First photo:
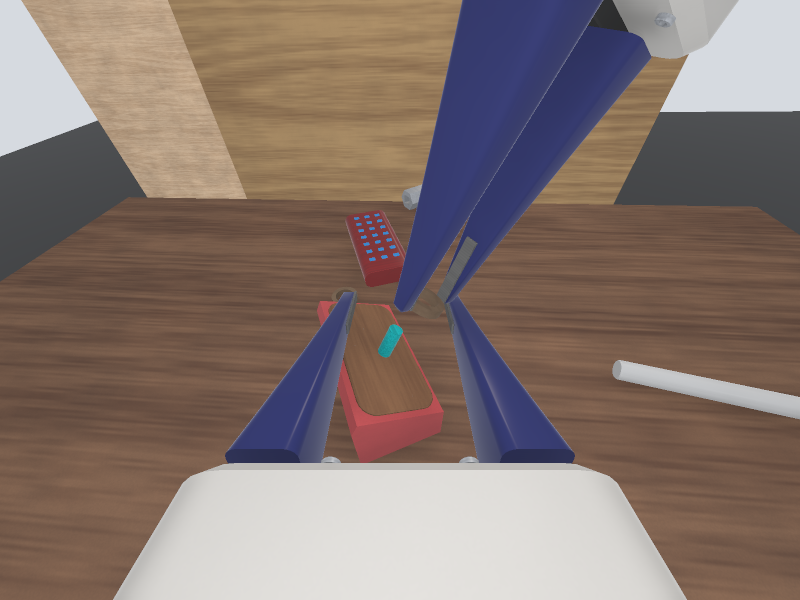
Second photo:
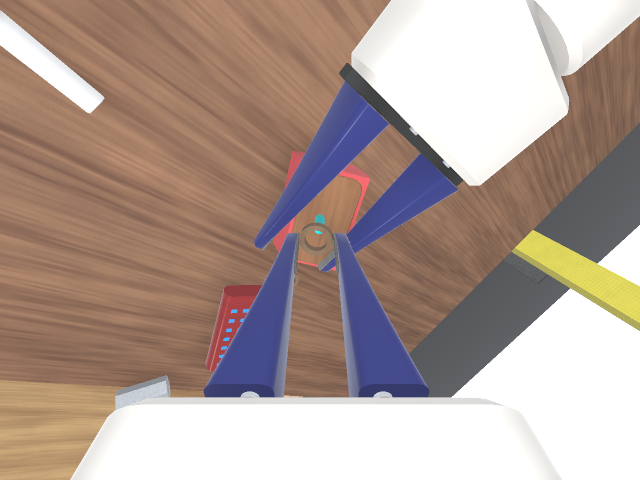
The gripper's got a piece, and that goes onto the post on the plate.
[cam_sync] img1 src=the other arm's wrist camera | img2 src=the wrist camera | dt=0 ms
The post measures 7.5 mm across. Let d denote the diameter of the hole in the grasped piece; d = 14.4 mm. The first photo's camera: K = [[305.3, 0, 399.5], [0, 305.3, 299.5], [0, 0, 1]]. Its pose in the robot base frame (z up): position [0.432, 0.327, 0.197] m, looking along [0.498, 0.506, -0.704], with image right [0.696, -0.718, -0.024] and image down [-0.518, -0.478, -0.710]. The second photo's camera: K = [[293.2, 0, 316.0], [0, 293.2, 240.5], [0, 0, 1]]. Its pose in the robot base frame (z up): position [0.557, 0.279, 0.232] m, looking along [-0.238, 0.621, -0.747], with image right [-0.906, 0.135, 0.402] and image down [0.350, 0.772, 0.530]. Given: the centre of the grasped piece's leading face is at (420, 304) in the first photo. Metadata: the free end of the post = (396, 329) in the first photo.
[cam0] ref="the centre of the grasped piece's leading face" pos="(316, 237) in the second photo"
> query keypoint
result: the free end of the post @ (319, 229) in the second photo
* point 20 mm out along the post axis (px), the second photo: (319, 242)
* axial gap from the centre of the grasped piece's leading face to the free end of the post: 21.1 mm
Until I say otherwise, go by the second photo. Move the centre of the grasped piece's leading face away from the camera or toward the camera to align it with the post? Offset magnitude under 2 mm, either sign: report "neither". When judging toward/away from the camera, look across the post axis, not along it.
away
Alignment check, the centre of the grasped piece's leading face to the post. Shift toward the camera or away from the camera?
away
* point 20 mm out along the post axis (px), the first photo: (411, 300)
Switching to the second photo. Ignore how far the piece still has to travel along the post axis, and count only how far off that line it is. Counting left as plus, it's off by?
1.7 mm
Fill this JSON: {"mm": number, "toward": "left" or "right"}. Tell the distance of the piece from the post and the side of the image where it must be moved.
{"mm": 1.7, "toward": "right"}
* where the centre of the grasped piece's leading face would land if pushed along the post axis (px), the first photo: (403, 335)
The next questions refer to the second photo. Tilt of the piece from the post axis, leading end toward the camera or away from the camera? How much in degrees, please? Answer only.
0°
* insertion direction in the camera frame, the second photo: [0.02, -0.48, 0.88]
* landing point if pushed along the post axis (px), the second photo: (317, 223)
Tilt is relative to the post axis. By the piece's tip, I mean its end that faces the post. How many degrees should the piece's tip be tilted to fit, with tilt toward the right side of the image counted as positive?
-6°
